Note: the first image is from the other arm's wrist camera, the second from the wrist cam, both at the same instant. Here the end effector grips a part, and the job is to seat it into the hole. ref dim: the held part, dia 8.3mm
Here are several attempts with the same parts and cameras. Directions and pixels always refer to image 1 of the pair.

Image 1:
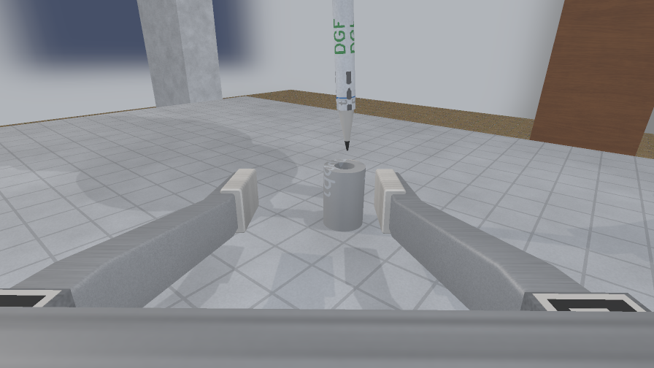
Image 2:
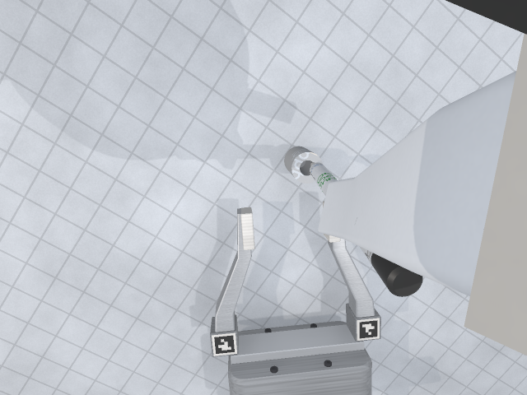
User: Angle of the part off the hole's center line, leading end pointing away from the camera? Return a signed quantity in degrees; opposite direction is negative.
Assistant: 2
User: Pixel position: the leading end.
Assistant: (347,150)
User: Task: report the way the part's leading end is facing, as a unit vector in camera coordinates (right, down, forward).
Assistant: [0.05, 0.91, 0.42]

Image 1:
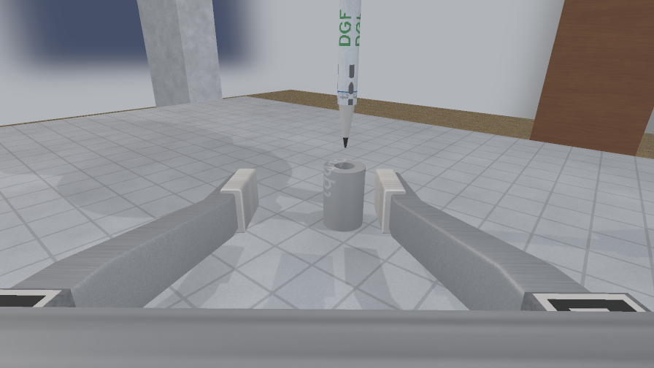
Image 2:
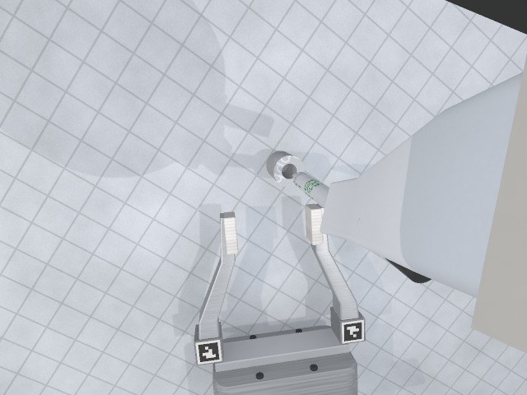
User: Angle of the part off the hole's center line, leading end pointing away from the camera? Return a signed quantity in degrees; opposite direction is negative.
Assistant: 0
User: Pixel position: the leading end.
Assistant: (345,147)
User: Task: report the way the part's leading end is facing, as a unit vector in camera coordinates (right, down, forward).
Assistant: [-0.01, 0.92, 0.38]

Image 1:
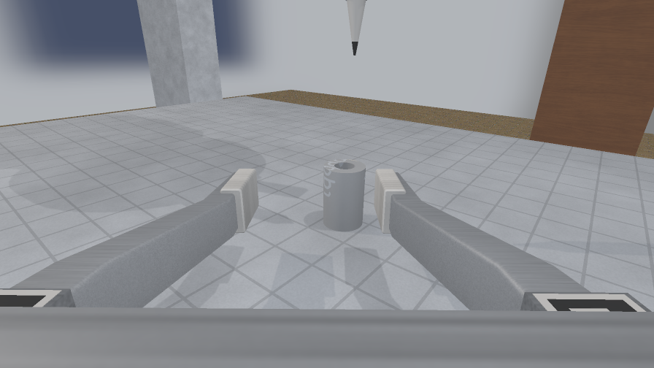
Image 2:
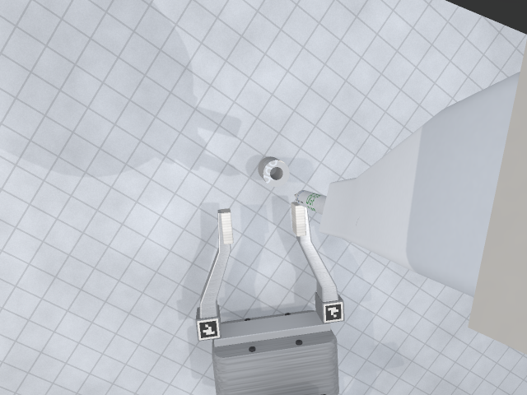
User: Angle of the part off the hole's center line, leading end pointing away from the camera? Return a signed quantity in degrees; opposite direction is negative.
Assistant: -7
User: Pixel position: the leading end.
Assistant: (354,55)
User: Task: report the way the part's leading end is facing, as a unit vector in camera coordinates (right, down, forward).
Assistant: [-0.01, 0.96, 0.27]

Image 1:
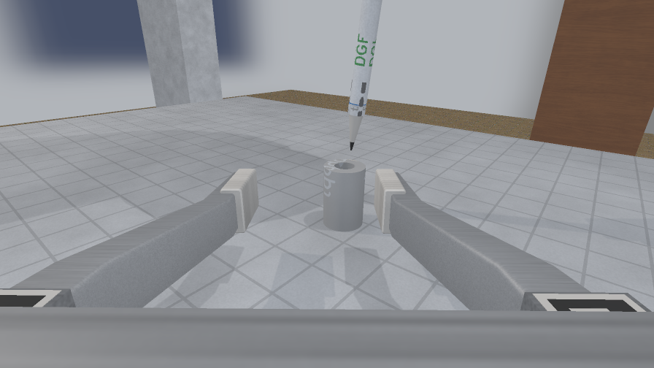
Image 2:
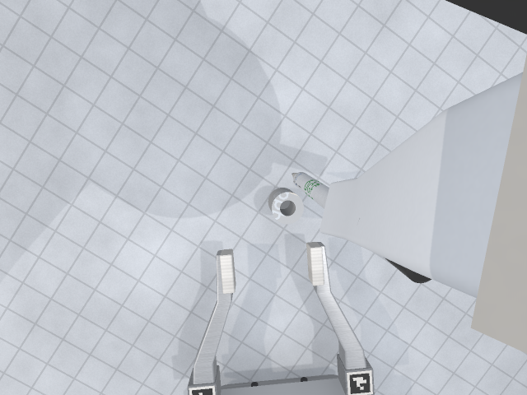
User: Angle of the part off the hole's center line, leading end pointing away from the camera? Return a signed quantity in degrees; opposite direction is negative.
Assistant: 6
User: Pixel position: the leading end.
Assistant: (351,150)
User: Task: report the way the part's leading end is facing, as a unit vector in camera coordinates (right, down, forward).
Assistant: [-0.09, 0.87, 0.49]

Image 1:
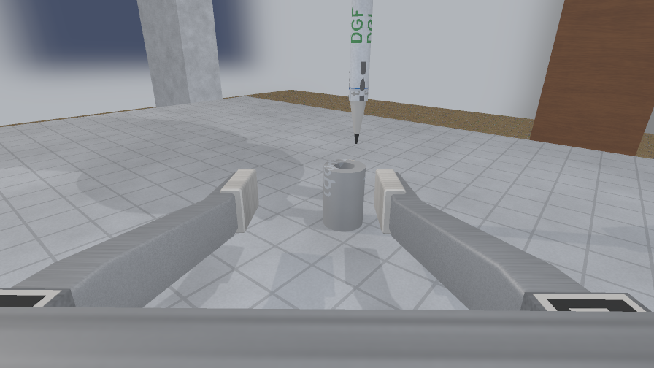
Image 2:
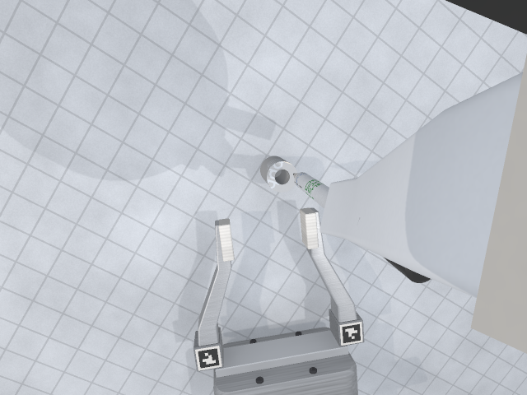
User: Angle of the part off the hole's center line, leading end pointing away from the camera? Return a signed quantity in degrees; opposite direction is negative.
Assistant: 0
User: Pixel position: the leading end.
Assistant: (356,143)
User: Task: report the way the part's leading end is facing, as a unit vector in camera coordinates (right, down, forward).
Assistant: [-0.01, 0.92, 0.38]

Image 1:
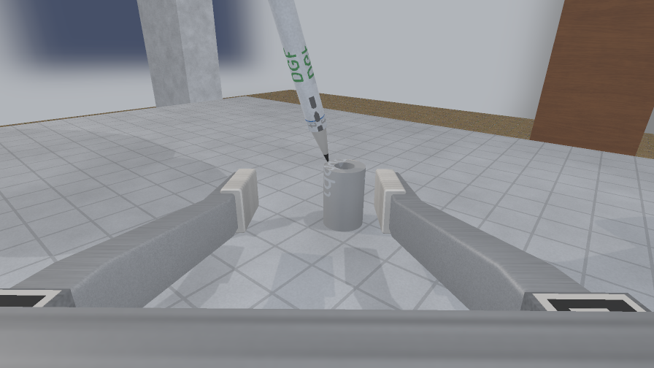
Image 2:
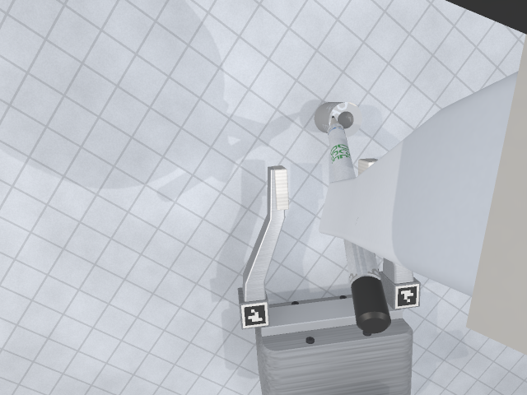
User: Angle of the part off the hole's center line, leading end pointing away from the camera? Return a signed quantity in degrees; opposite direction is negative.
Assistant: 20
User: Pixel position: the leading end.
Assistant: (327,161)
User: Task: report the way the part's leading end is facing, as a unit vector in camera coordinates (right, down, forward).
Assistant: [0.23, 0.72, 0.65]
